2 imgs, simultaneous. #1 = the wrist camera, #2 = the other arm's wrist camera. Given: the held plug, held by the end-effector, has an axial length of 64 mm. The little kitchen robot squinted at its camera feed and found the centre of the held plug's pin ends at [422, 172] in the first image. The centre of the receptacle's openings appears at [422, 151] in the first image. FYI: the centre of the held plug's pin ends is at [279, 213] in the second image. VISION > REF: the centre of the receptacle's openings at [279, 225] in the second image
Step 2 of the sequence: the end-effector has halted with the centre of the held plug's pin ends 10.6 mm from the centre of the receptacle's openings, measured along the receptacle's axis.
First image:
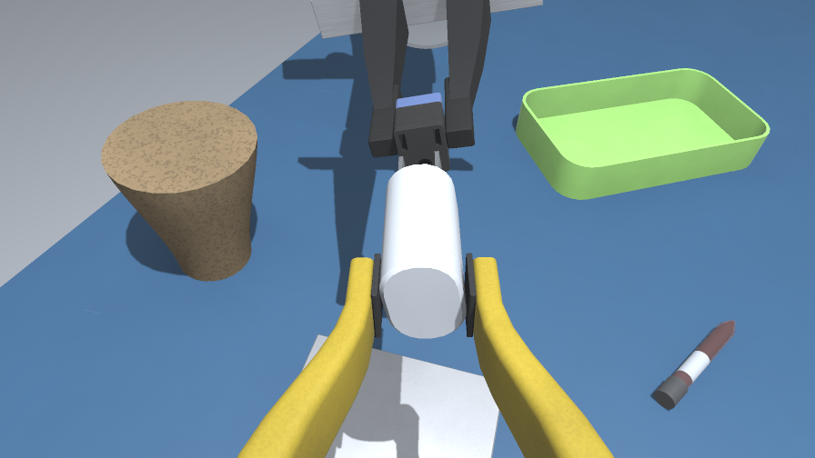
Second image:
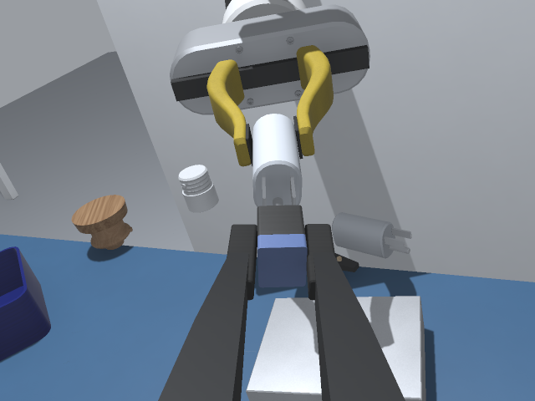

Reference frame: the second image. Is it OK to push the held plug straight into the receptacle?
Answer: Not yet. Shift the held plug 2 mm toward the camera. Then guide it straight in.
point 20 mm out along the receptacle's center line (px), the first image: [422, 183]
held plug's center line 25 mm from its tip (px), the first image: [422, 215]
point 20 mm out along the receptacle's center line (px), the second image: [277, 196]
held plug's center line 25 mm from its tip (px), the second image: [276, 180]
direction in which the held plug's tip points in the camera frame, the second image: [0.03, 0.59, -0.81]
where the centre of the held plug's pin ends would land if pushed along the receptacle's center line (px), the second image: [280, 228]
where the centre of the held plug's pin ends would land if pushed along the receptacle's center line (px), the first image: [422, 156]
